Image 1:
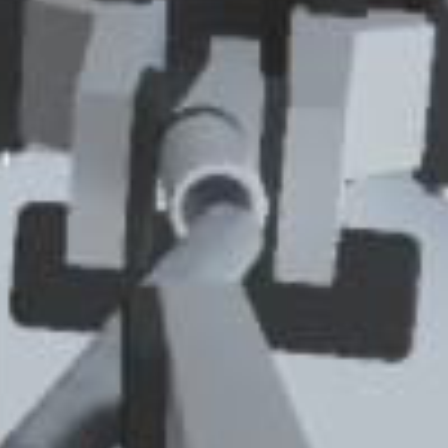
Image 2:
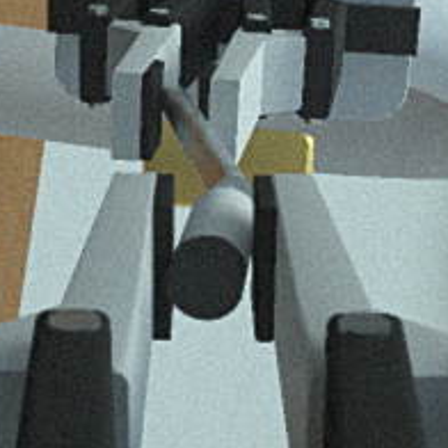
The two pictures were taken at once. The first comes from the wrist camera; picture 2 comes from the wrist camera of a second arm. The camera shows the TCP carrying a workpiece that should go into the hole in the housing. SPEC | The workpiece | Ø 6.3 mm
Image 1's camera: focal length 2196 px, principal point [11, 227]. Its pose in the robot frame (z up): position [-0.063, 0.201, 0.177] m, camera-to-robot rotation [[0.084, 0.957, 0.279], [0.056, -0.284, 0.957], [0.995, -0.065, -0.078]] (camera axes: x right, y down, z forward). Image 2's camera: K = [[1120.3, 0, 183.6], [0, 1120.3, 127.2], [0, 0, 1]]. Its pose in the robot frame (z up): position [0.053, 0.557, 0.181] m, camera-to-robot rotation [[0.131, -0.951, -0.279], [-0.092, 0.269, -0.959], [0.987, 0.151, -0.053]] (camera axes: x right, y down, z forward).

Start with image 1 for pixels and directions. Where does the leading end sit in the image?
[228, 237]

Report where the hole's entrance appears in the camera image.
[217, 209]

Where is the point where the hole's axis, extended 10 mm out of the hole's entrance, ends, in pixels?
[225, 238]

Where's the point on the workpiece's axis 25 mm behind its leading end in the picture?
[168, 311]

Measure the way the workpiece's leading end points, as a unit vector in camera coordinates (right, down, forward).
[0.29, -0.24, 0.93]

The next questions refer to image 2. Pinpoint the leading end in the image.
[232, 196]

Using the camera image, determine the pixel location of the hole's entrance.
[224, 218]

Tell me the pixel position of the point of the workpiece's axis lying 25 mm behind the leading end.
[205, 152]

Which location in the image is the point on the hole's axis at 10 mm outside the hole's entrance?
[230, 195]

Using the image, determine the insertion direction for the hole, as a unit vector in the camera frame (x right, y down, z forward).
[-0.13, 0.26, -0.96]

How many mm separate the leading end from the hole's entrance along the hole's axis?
11.5 mm

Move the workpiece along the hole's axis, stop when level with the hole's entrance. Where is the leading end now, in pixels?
[225, 221]

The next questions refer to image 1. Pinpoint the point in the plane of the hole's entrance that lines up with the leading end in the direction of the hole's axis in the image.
[218, 203]

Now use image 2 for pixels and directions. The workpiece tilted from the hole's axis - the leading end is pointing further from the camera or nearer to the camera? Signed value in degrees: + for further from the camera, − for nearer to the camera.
-5

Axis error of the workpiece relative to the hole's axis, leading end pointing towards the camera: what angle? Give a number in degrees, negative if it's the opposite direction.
5

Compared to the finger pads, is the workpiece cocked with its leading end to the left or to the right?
right

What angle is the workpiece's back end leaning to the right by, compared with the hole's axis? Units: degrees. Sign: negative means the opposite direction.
-15

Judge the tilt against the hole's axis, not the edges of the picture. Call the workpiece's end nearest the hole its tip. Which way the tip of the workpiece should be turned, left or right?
It should be turned to the left.

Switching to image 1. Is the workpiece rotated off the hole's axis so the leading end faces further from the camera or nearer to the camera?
further
